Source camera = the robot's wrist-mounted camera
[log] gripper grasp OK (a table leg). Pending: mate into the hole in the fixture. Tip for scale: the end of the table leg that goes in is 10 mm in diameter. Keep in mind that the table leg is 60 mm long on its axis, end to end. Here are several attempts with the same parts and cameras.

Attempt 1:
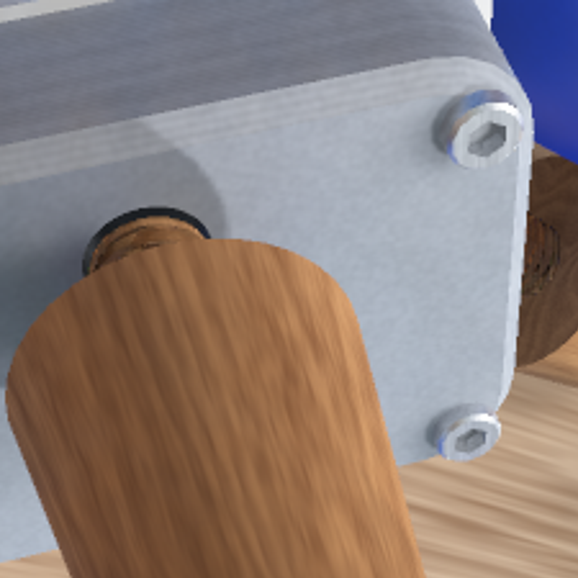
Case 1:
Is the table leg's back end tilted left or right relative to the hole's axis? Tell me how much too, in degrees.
0 deg
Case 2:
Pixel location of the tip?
(148, 262)
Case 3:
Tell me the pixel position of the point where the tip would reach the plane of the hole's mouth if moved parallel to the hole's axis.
(148, 261)
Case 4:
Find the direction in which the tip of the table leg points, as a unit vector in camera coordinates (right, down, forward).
[-0.29, -0.79, 0.54]

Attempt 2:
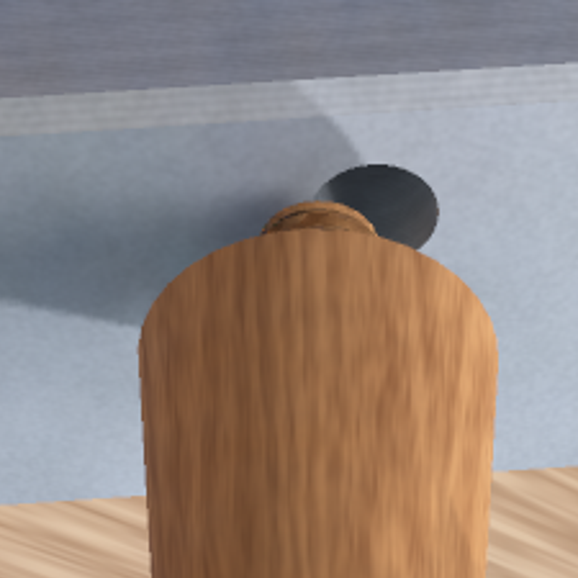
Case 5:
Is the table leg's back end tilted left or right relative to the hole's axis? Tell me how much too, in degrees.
3 deg left
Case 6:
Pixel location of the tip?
(318, 245)
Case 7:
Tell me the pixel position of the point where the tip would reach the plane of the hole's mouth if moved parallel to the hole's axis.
(317, 226)
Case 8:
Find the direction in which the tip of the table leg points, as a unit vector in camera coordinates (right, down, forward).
[-0.02, -0.83, 0.56]

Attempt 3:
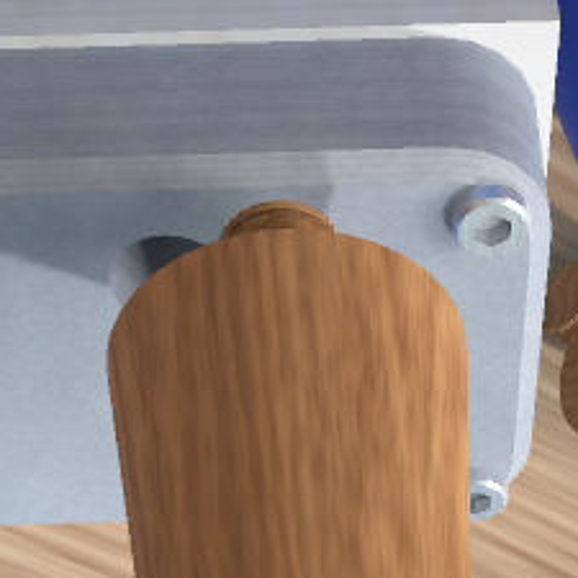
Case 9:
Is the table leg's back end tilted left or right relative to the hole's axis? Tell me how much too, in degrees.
3 deg right
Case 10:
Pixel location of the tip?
(278, 245)
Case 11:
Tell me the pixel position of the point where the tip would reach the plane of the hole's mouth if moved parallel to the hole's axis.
(278, 192)
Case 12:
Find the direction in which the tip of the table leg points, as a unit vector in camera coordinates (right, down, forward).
[-0.09, -0.83, 0.56]

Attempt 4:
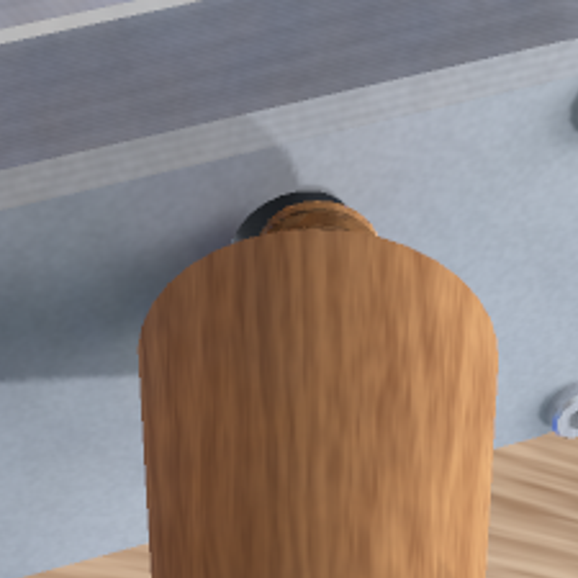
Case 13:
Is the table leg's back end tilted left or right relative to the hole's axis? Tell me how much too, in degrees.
17 deg left
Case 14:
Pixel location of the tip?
(318, 245)
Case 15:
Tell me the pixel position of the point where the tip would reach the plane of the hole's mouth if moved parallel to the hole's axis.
(312, 232)
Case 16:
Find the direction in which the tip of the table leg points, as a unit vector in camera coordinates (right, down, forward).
[-0.02, -0.83, 0.56]
